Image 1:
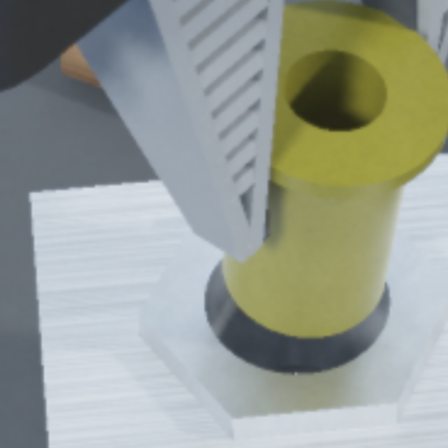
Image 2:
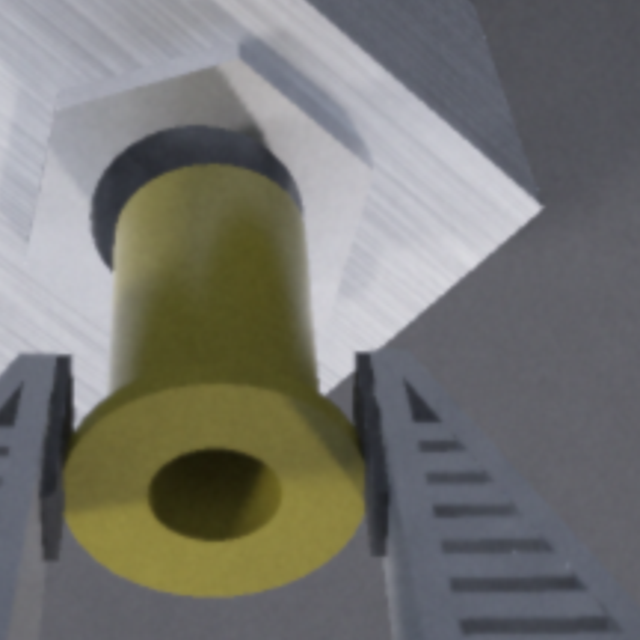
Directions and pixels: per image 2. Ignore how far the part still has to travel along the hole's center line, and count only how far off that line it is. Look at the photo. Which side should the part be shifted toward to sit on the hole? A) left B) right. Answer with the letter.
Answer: A
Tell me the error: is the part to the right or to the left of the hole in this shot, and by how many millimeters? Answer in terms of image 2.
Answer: To the right, 1 millimeter
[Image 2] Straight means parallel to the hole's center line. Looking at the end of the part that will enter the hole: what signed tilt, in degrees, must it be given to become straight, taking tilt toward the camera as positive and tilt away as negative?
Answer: -7°
